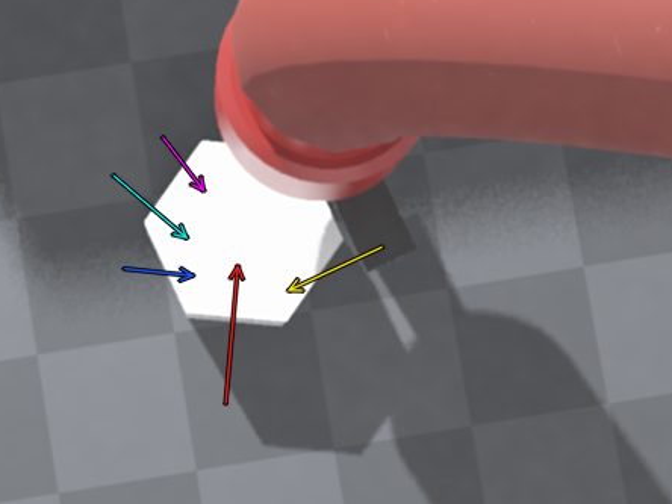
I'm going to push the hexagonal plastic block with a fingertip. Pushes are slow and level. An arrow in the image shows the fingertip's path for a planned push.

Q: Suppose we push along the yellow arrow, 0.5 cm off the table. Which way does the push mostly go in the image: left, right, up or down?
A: left

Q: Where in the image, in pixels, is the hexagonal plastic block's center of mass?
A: [242, 235]

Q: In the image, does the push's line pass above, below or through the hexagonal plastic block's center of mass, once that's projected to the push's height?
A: Below it

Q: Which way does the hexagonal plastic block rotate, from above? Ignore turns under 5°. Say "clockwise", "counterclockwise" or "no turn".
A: clockwise
